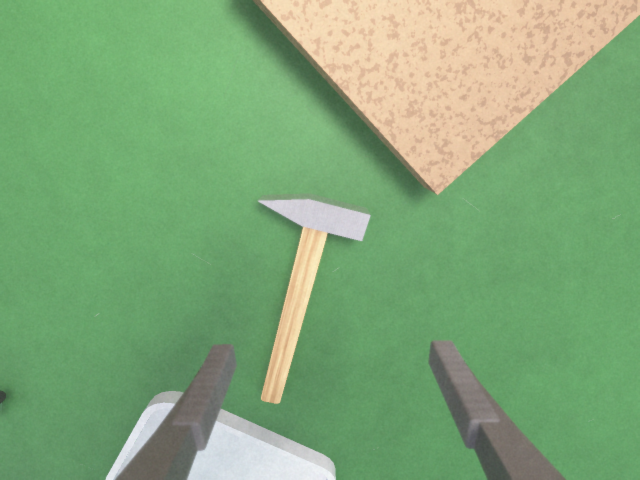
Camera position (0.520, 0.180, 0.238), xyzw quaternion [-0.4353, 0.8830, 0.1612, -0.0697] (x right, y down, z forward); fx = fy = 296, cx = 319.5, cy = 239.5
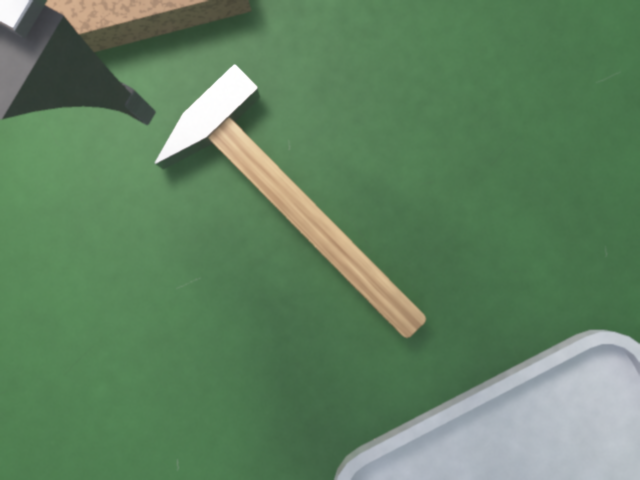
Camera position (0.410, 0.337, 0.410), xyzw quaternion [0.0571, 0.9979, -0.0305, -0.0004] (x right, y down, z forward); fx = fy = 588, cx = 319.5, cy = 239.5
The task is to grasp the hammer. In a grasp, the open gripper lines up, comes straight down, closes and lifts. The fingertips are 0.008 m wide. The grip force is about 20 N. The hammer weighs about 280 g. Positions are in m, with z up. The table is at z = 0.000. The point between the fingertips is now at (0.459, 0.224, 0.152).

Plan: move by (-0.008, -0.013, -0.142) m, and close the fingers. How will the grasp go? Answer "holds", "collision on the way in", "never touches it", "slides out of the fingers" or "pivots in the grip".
collision on the way in
